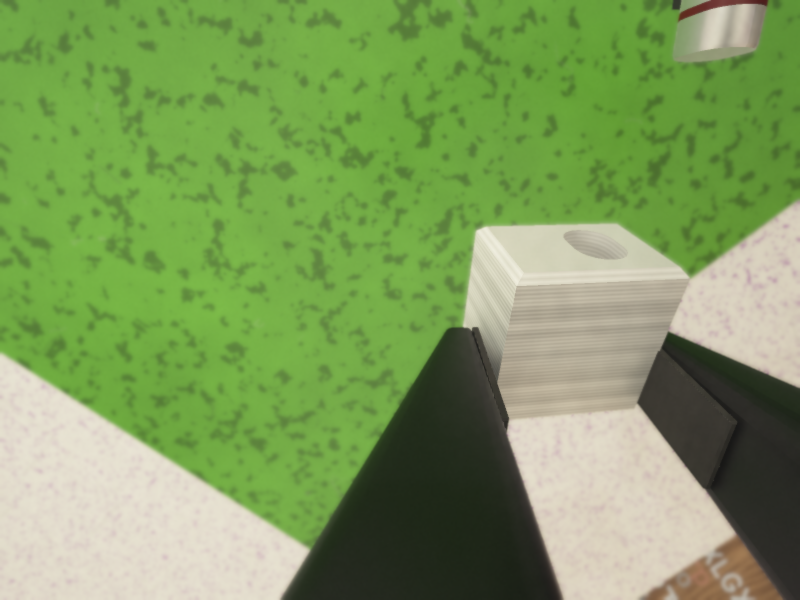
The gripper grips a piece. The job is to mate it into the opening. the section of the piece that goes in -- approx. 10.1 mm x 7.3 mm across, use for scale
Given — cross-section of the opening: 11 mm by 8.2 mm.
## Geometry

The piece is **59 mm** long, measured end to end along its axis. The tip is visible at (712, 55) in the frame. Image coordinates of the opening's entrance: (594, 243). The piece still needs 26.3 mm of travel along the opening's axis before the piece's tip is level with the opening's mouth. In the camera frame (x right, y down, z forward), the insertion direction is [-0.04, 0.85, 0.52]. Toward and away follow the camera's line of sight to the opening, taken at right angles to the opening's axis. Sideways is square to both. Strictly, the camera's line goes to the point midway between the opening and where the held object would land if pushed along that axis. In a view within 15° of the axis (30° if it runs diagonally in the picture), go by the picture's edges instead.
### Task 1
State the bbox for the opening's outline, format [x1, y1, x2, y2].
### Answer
[563, 230, 627, 259]
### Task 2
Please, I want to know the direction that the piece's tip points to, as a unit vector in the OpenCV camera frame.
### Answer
[0.00, 0.95, 0.31]
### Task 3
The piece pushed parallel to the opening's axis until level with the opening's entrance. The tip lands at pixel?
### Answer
(646, 241)
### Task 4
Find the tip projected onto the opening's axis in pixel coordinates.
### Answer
(649, 52)
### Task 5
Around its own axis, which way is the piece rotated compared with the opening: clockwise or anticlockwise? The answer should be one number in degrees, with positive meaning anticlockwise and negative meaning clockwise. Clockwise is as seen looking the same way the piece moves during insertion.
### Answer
0.8
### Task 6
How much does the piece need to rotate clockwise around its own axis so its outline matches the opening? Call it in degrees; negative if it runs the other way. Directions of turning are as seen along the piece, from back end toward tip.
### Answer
0.8
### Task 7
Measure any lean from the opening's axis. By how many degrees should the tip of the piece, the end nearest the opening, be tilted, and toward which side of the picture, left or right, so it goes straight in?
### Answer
8.1° to the left
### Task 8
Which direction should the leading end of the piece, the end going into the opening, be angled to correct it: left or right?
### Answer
left
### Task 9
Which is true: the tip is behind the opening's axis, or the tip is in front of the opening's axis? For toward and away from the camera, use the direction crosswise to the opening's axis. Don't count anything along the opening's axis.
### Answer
Behind
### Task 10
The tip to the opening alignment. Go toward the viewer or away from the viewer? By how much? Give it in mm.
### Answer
Toward, 5.6 mm
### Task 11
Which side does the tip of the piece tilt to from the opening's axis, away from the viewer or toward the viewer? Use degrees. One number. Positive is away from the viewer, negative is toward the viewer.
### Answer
-10.9
